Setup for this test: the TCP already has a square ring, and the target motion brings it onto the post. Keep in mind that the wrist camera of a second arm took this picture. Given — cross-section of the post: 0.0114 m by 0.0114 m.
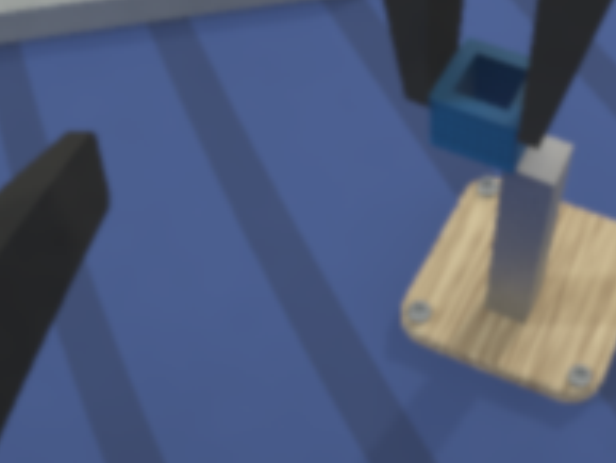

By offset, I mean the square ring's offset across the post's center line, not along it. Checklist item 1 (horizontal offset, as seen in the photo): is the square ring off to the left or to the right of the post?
Left

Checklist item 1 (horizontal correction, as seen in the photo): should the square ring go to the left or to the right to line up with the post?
Right

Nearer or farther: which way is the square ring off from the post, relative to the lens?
Farther
